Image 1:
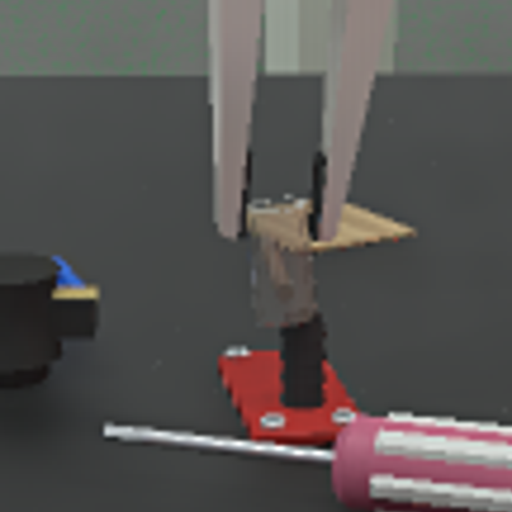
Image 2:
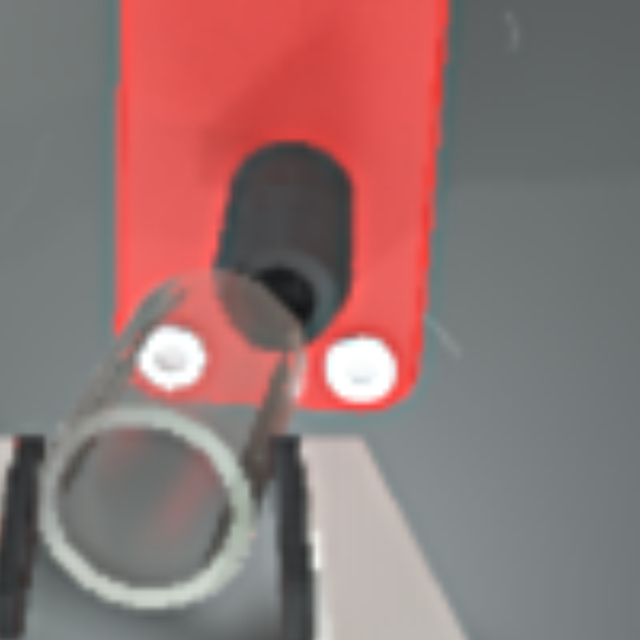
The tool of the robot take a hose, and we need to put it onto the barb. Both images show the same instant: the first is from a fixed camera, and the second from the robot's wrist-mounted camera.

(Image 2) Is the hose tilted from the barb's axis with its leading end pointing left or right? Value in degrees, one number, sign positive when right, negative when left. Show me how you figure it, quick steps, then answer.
Leading end at (214, 355)
20 mm back along its center line: (166, 457)
If it were straight, that would be at (192, 473)
The difference has a component of 28.0 px left
At about 13.96 px/mm, that's 28.0 / 13.96 = 2.0 mm
Its tail end leans asin(2.0 / 20) = 6° that way, so its leading end points right
Answer: +6
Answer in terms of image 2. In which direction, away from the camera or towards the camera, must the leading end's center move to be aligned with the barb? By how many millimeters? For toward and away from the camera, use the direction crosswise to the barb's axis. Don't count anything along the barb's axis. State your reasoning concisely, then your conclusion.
Image 2: leading end at (214, 355), barb at (279, 301)
Image 1: leading end at (286, 318), barb at (303, 314)
Let g be the gap along the axis, d the offset away from image 2's camera, and s the offset to the right in image 2
s ≈ -4.5 mm
In image 2 it looks 5.0 mm out along the axis: 0.4 g + 0.92 d + 0.03 s = 5.0
In image 1 it looks -0.8 mm out along the axis: 0.95 g - 0.3 d + 0.03 s = -0.8
Solving: g = 0.9 mm, d = 5.2 mm
Answer: 5.2 mm towards
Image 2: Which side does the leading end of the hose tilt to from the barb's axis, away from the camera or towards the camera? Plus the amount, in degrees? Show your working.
Leading end at (214, 355)
20 mm back along its center line: (166, 457)
If it were straight, that would be at (192, 473)
The difference has a component of 10.9 px towards the camera
At about 12.34 px/mm, that's 10.9 / 12.34 = 0.9 mm
Its tail end leans asin(0.9 / 20) = 3° that way, so its leading end points away from the camera
Answer: 3° away
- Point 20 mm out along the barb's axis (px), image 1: (303, 236)
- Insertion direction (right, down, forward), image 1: [0.00, 0.94, 0.33]
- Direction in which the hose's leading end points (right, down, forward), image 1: [0.10, 0.95, 0.29]
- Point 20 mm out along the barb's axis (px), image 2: (266, 412)
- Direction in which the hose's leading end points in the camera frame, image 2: [0.18, -0.32, 0.93]
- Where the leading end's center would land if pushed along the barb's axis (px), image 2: (215, 351)
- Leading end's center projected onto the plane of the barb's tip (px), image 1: (286, 321)
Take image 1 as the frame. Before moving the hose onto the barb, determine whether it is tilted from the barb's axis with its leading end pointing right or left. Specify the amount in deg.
6° right
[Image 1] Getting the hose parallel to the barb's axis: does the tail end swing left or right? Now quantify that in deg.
6° right
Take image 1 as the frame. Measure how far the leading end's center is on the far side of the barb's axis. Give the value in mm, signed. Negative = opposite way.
-5.6
